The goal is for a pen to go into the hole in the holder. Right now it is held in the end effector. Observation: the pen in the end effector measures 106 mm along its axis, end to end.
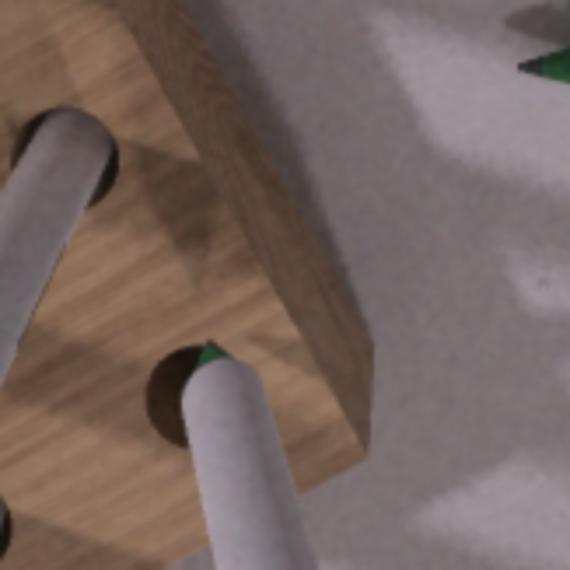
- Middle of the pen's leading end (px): (209, 343)
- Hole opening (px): (198, 397)
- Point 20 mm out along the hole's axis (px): (177, 484)
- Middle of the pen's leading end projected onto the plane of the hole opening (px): (213, 325)
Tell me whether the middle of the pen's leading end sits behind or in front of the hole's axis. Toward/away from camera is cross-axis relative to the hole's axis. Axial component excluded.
In front
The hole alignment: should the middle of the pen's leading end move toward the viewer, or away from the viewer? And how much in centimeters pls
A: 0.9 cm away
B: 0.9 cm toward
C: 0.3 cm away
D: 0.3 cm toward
A
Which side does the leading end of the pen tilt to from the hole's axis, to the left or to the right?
Left
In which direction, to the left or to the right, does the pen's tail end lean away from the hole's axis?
Right
